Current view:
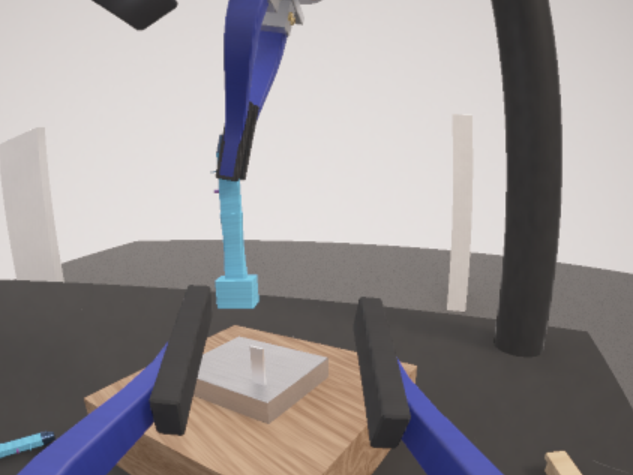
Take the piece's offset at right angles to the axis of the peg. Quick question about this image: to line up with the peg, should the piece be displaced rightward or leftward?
It should be displaced rightward.
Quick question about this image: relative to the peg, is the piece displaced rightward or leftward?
It's displaced leftward.
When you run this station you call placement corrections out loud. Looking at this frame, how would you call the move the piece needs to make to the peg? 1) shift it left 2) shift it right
2
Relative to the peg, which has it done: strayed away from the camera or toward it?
away
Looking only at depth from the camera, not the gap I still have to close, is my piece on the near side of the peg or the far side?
It's on the far side.
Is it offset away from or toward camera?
Away
